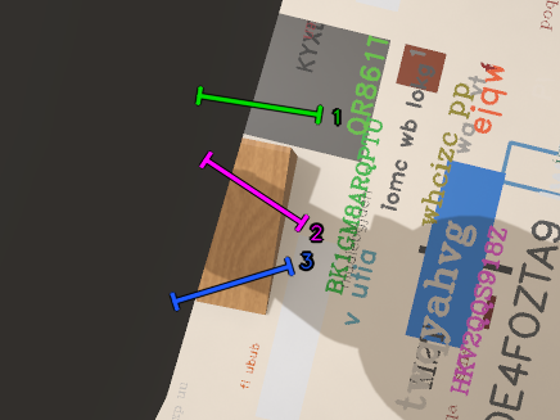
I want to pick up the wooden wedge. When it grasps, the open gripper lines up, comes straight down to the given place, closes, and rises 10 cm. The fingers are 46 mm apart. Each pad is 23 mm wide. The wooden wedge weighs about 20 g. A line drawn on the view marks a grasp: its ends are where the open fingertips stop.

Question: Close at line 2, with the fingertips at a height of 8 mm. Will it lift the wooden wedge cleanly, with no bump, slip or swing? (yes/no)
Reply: yes
